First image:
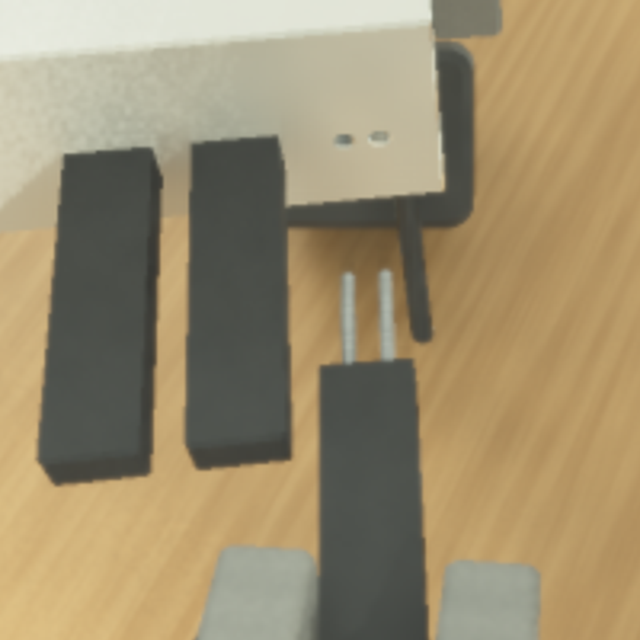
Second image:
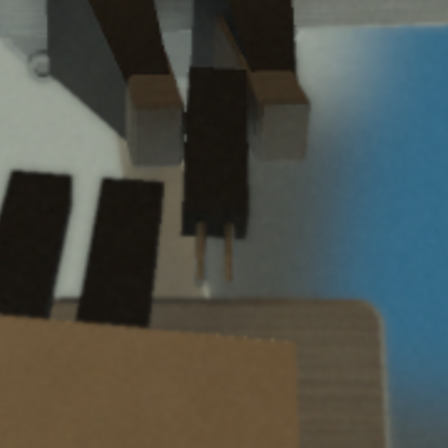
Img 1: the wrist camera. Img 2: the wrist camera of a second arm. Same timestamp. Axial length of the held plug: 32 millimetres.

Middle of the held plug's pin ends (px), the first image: (366, 276)
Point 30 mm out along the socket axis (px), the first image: (388, 528)
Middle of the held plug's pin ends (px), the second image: (214, 284)
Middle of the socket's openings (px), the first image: (362, 140)
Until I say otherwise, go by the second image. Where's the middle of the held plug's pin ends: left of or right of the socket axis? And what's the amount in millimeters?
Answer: Left, 0.3 mm
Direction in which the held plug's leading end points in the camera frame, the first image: [-0.09, -0.81, 0.58]
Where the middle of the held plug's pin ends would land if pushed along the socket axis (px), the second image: (209, 379)
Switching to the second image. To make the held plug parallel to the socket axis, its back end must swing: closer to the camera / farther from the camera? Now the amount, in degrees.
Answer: Closer, 1 degree
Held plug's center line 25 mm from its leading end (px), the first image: (375, 630)
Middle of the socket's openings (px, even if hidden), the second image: (213, 393)
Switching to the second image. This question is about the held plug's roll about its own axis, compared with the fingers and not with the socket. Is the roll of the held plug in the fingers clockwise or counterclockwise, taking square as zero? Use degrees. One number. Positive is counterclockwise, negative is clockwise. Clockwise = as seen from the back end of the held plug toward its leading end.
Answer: 0
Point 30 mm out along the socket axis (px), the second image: (224, 160)
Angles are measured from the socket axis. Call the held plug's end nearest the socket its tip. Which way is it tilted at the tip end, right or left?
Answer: right
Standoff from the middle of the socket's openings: 10.6 mm
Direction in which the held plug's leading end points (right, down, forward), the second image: [-0.07, 0.67, -0.74]
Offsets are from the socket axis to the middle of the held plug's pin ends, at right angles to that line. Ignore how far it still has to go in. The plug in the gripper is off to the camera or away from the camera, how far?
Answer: To the camera, 1.7 mm.
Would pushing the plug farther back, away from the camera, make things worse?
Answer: No
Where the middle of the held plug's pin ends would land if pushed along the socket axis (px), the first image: (358, 155)
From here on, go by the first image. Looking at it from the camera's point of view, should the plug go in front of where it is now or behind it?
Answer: front
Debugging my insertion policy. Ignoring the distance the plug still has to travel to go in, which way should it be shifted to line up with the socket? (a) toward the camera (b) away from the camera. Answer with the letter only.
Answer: a
